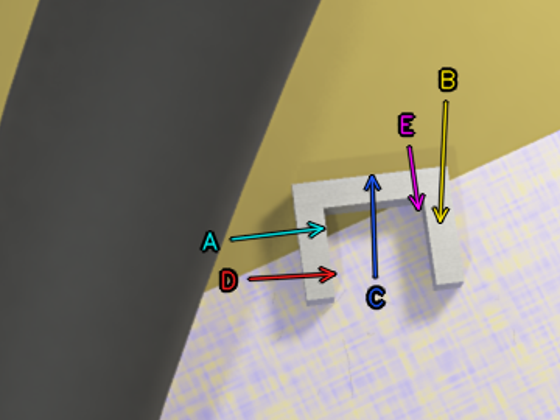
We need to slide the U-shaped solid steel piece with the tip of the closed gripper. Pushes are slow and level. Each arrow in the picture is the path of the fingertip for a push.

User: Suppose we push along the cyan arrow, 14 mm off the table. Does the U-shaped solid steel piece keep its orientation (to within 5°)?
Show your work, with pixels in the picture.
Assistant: The push goes from (231, 239) to (322, 228).
In the picture, it goes mostly right.
The center of mass is at (374, 223).
The push's line passes through the center of mass.
Pushing right, through the center of mass, slides it with almost no turn.
Answer: Yes.
